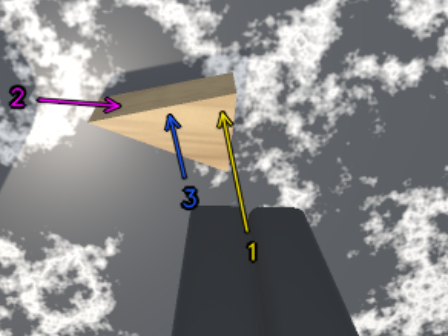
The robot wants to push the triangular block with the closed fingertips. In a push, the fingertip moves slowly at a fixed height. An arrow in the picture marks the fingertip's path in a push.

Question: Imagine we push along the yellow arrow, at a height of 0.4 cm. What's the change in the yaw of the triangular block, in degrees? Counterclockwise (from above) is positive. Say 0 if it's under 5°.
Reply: 40
